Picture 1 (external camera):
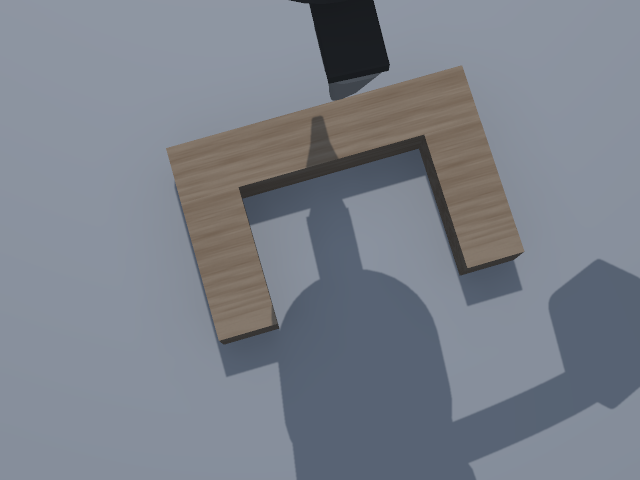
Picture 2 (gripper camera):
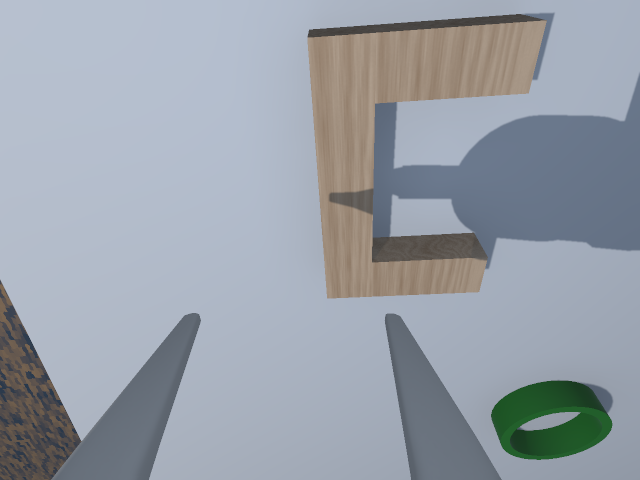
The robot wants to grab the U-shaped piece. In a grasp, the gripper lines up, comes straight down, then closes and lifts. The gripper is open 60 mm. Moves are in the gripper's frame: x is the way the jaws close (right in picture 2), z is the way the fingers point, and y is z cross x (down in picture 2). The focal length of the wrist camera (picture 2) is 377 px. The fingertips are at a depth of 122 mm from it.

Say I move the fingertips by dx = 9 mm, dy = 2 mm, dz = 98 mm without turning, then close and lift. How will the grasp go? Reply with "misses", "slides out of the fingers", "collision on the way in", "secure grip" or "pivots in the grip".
secure grip

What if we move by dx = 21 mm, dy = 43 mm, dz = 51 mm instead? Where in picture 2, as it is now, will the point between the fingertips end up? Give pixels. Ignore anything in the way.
(344, 299)

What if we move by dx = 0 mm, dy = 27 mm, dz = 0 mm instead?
(295, 368)

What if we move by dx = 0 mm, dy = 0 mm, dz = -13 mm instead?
(289, 350)

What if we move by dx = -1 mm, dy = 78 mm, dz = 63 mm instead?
(305, 327)

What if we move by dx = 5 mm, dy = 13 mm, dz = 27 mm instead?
(310, 289)

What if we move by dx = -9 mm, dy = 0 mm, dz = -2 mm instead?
(262, 322)

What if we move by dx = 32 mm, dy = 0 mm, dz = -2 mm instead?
(393, 323)

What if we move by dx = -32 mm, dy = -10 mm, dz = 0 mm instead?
(187, 294)
